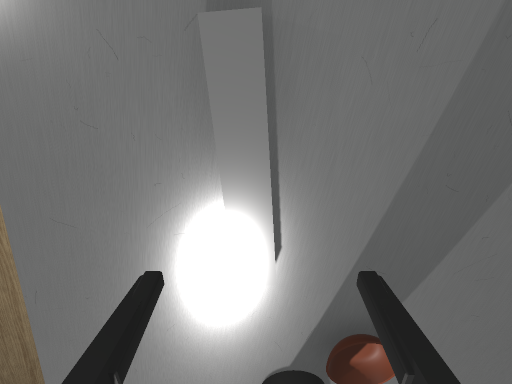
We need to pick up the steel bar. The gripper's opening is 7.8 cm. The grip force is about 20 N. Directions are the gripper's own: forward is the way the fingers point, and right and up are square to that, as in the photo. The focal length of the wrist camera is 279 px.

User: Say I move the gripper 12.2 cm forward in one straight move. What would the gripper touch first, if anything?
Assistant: Nothing

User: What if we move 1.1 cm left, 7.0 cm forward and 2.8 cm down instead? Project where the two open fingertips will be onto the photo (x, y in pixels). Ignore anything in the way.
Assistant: (185, 235) and (300, 235)

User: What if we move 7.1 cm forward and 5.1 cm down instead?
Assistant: (205, 261) and (314, 261)

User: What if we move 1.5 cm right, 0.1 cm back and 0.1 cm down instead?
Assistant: (201, 282) and (396, 282)
